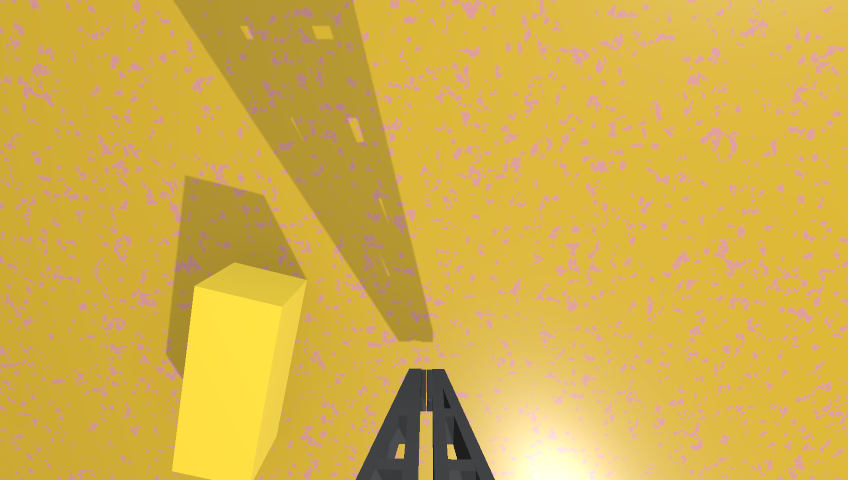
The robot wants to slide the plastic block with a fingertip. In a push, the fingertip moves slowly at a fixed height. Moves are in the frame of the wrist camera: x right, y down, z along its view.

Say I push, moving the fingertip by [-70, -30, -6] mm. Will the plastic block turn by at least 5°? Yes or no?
Yes
